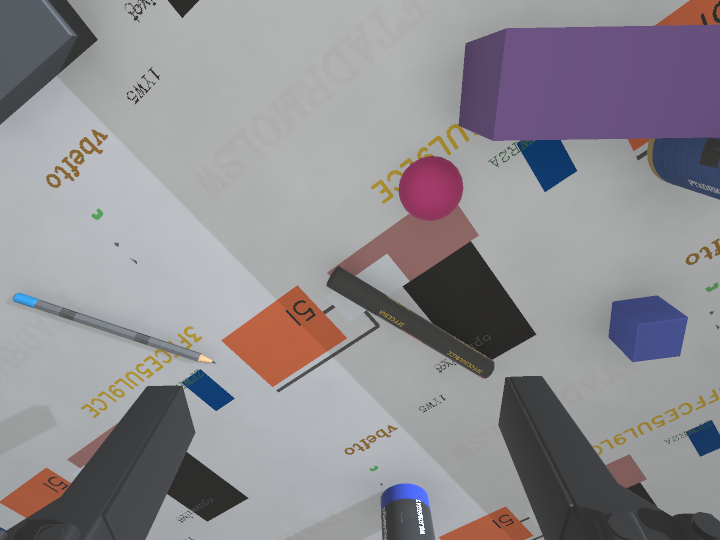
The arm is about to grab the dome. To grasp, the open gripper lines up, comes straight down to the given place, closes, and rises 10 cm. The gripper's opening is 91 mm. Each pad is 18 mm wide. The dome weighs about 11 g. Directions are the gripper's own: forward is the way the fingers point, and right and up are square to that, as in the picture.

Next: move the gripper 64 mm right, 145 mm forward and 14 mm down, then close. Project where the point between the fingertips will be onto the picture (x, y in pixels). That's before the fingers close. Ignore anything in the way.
[455, 252]

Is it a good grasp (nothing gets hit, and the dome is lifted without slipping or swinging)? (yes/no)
no

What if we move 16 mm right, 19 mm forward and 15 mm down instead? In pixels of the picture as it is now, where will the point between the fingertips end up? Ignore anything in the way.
[393, 397]

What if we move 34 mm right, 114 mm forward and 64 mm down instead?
[411, 349]
